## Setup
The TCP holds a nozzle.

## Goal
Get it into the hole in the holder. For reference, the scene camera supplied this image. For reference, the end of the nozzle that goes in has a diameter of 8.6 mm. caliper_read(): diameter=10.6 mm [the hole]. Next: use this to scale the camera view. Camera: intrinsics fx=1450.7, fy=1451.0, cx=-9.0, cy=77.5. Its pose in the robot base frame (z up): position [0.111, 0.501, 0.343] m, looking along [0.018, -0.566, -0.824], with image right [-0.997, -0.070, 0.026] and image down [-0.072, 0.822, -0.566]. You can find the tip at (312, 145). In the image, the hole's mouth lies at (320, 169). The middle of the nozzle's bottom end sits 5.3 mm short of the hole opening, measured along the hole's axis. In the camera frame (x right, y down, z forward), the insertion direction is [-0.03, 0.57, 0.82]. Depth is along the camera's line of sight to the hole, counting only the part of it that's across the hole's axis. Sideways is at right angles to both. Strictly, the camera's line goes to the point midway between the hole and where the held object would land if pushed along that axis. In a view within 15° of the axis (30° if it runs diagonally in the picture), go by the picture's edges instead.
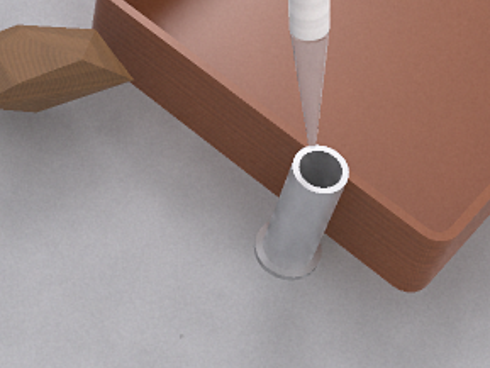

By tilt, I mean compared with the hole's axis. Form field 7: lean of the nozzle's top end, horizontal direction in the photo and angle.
Left, 15°
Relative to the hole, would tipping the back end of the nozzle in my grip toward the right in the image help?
Yes
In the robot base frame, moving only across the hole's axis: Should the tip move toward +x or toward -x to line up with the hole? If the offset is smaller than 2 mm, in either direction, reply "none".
-x
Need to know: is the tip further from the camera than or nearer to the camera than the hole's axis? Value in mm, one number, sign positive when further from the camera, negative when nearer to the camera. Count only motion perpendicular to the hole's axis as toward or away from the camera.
1.8
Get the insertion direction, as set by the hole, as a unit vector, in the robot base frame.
[0.00, 0.00, -1.00]
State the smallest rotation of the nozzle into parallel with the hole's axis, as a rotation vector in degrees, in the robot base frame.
[-9, -12, 0]
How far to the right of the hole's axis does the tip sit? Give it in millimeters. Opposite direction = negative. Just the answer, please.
-3.9
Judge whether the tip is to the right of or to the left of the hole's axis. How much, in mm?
Left, 3.9 mm
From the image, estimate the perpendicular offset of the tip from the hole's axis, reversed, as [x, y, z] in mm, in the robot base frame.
[-3.0, 3.1, 0.0]
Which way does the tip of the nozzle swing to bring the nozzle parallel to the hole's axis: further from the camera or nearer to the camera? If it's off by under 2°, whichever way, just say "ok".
Further
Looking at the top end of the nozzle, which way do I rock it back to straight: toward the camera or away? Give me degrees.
Toward the camera, 4°
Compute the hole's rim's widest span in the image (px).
45 px
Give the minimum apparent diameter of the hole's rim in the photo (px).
36 px
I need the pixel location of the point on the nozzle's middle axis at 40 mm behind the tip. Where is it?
(309, 27)
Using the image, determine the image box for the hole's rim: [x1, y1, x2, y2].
[299, 150, 342, 188]
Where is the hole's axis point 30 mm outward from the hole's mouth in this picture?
(349, 100)
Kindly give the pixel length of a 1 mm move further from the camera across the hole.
3.4
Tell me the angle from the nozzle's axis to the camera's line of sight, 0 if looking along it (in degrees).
41°
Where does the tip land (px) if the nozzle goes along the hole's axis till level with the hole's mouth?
(307, 157)
